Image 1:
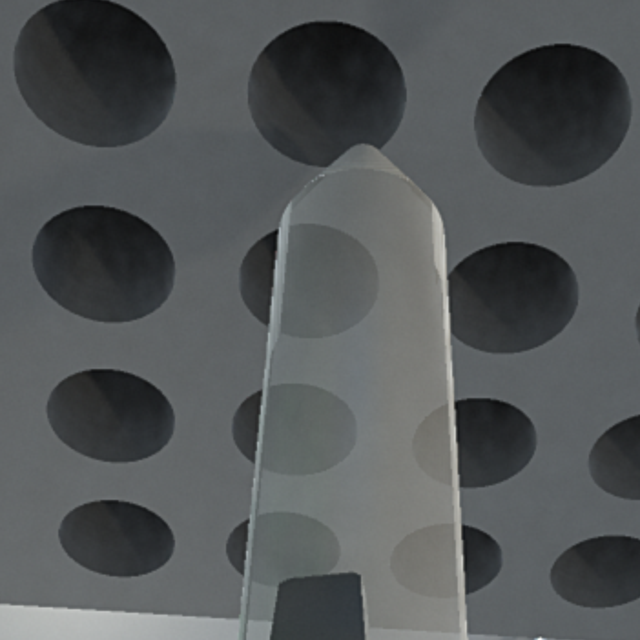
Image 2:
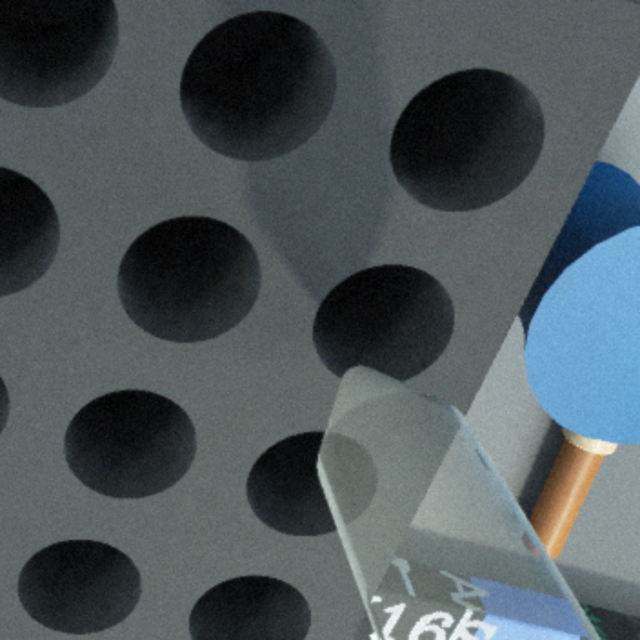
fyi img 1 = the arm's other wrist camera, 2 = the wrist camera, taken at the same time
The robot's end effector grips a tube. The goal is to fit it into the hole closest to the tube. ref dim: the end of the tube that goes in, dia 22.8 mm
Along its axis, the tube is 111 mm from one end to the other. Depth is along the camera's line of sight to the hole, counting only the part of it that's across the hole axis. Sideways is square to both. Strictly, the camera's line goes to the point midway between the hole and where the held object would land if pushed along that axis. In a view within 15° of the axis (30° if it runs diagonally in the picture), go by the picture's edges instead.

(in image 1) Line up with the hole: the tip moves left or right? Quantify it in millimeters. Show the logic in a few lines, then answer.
Tip at (363,161), hole at (327,97)
Gap along the axis ≈ 9.3 mm
Pushed straight in, it lands at (362,128)
Its miss has a component of 35.9 px right
Scale that way ≈ 6.6 px/mm
Offset = 35.9 / 6.6 = 5.4 mm
Answer: Left, 5.4 mm
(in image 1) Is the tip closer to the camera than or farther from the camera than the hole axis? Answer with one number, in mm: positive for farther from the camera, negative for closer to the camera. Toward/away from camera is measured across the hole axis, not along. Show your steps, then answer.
Image 1: tip at (363,161), hole at (327,97)
Image 2: tip at (359,380), hole at (383,327)
Let g be the gap along the axis, d the offset away from image 1's camera, and s the offset to the right in image 1
s ≈ 5.4 mm
In image 1 it looks 8.8 mm out along the axis: 0.48 g + 0.88 d - 0.03 s = 8.8
In image 2 it looks 6.0 mm out along the axis: 0.57 g - 0.53 d + 0.63 s = 6.0
Solving: g = 9.3 mm, d = 5.1 mm
Answer: 5.1
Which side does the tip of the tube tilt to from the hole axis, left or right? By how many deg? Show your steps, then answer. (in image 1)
Tip at (363,161)
50 mm back along its center line: (358,383)
If it were straight, that would be at (366,382)
The difference has a component of 7.8 px left
At about 8.29 px/mm, that's 7.8 / 8.29 = 0.9 mm
Its tail end leans asin(0.9 / 50) = 1° that way, so its tip points right
Answer: Right, 1 degree
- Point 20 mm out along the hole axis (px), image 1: (325,169)
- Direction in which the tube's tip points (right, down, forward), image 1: [0.02, -0.73, 0.69]
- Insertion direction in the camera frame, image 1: [0.00, -0.72, 0.69]
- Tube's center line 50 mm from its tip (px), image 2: (469,612)
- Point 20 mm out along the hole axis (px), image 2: (420,395)
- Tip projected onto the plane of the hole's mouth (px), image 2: (345,349)
